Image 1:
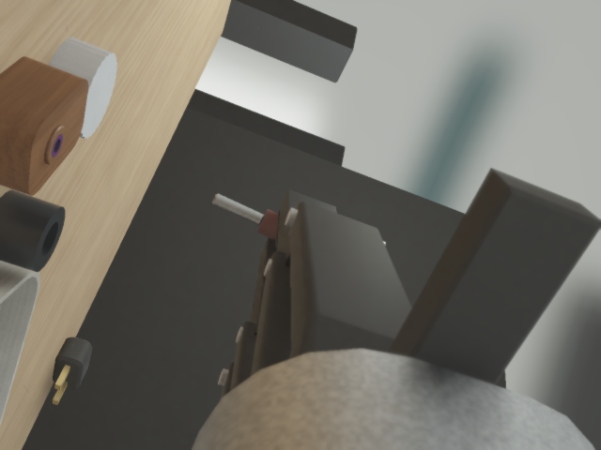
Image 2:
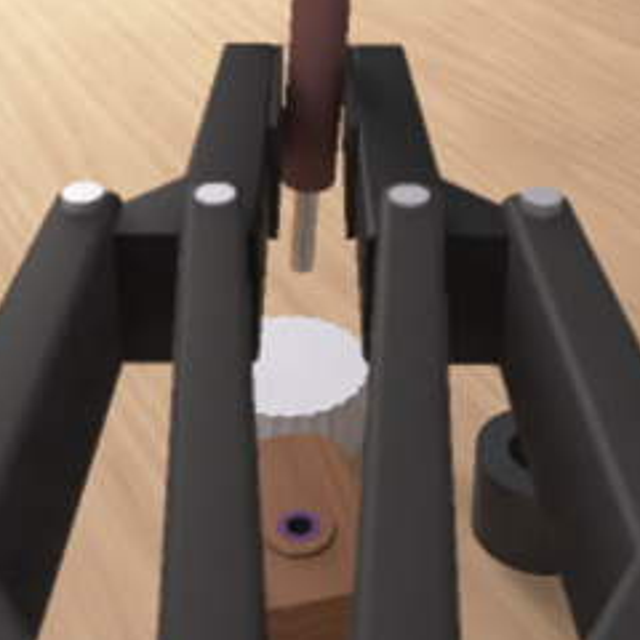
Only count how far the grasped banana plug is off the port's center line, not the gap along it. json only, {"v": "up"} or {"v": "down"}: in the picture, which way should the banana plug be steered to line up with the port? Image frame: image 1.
{"v": "down"}
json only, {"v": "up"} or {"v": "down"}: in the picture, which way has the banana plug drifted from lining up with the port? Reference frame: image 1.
{"v": "up"}
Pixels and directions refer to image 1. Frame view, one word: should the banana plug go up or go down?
down
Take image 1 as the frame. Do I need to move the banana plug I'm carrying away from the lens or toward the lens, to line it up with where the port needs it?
I need to move it toward the lens.
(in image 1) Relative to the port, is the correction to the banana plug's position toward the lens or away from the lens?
Toward the lens
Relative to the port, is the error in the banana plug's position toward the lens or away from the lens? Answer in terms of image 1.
Away from the lens
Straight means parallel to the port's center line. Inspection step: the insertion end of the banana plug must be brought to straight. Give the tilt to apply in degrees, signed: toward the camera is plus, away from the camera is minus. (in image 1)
3°
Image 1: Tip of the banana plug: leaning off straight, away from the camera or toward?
Away
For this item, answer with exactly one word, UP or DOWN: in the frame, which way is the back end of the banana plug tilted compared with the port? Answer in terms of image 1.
DOWN
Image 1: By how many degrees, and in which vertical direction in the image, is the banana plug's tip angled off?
5° up
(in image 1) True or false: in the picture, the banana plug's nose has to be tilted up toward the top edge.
False
